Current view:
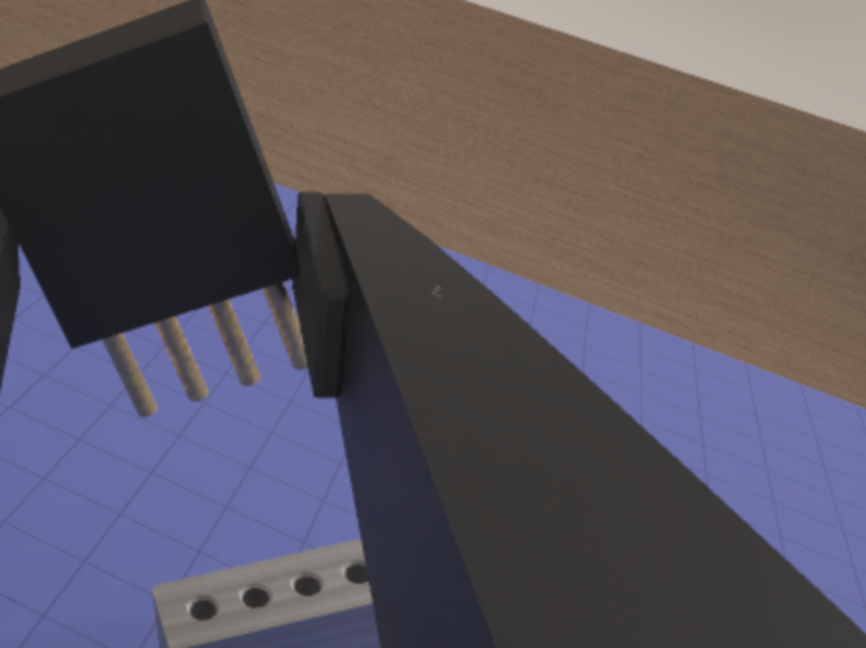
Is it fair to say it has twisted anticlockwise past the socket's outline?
No
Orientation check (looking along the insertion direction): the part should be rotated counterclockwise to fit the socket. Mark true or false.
True
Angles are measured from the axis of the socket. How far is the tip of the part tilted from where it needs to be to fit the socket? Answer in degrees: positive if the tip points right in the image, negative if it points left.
+15.8°
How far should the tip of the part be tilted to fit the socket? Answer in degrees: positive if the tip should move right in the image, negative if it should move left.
-15.8°
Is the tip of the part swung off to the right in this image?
Yes.
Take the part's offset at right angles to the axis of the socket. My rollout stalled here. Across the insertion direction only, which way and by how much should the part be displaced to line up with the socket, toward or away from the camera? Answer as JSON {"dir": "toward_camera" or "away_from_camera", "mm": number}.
{"dir": "toward_camera", "mm": 7.2}
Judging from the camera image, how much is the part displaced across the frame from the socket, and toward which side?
4.1 mm toward the left
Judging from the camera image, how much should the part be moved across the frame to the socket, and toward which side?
4.1 mm toward the right
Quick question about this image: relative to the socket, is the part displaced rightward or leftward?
It's displaced leftward.
